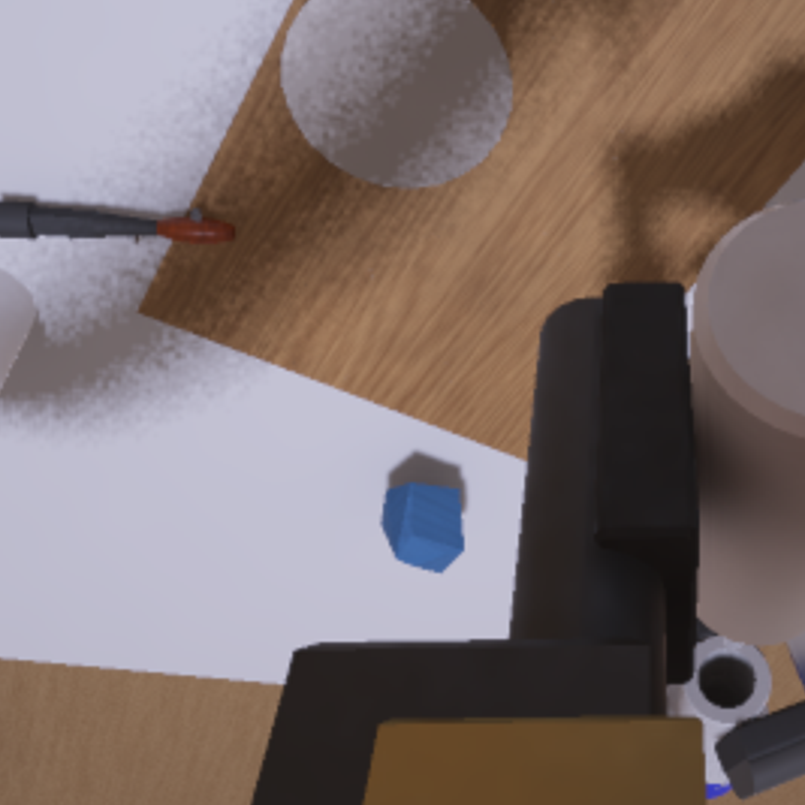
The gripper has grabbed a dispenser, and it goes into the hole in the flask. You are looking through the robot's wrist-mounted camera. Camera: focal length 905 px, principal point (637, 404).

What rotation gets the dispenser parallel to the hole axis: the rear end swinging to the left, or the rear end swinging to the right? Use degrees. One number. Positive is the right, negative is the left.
0
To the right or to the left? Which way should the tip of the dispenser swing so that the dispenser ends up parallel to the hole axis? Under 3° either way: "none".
none
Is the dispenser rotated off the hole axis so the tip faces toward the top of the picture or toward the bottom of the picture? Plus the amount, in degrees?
0°
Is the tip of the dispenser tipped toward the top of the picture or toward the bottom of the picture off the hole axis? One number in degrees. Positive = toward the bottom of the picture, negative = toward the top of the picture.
0
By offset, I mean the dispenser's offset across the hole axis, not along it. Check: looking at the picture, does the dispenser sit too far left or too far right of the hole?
Too far left
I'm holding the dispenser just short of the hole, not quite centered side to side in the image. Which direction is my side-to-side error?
Leftward.
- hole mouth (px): (726, 678)
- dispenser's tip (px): (731, 646)
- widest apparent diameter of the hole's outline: 61 px
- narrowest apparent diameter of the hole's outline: 57 px
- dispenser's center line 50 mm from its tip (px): (758, 560)
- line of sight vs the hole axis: 11°
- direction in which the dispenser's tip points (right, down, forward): [0.03, 0.45, 0.89]
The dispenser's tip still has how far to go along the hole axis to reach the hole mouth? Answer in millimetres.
Can't tell exactly from nearly end-on: probably 13 to 32 mm. A look from the side would help.
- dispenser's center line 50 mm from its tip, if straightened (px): (758, 560)
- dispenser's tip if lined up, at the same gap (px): (736, 650)
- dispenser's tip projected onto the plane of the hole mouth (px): (721, 674)
